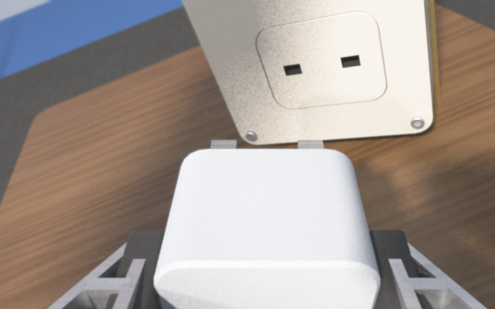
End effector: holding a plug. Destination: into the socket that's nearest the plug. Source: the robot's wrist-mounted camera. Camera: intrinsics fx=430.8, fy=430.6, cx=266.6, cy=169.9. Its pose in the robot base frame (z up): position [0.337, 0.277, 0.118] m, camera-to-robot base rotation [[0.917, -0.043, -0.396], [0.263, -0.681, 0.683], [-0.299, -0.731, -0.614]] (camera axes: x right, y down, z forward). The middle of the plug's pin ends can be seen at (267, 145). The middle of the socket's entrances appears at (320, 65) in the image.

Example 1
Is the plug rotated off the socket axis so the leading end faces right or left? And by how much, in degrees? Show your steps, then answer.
Leading end at (267, 145)
30 mm back along its center line: (267, 231)
If it were straight, that would be at (229, 236)
The difference has a component of 33.4 px right
At about 4.8 px/mm, that's 33.4 / 4.8 = 7.0 mm
Its back end leans asin(7.0 / 30) = 13° that way, so its leading end points left
Answer: 13 deg left
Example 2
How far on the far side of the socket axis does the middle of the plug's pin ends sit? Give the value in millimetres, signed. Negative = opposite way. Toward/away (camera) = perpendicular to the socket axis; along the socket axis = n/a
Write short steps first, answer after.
Leading end at (267, 145), socket at (320, 65)
Gap along the axis ≈ 59.2 mm
Pushed straight in, it lands at (311, 37)
Its miss has a component of 23.0 px towards the camera
Scale that way ≈ 2.5 px/mm
Offset = 23.0 / 2.5 = 9.2 mm
Answer: -9.2
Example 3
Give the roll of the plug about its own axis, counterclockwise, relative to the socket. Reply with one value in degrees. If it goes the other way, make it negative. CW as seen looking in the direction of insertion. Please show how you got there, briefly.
Across its leading end, its midline runs from (212, 145) to (321, 145)
Matched to the socket, that would run from (216, 158) to (320, 131)
So it's rolled about 17° clockwise
Answer: -17
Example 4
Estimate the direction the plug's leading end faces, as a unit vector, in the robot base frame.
[-0.28, 0.96, -0.01]
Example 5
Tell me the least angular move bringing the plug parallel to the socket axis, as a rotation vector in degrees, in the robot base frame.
[0, 0, -16]
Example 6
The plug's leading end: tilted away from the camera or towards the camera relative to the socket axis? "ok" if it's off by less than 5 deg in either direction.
Away
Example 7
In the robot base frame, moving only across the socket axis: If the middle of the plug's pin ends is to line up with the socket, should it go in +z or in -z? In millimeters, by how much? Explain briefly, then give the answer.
Move right ≈ 6.8 mm, along [0.85, 0.00, -0.53]
Move away from the camera ≈ 9.2 mm, along [-0.53, 0.00, -0.85]
z: 6.8 × -0.53 + 9.2 × -0.85 = -11.4 mm
Answer: 11.4 mm -z
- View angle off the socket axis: 32 deg
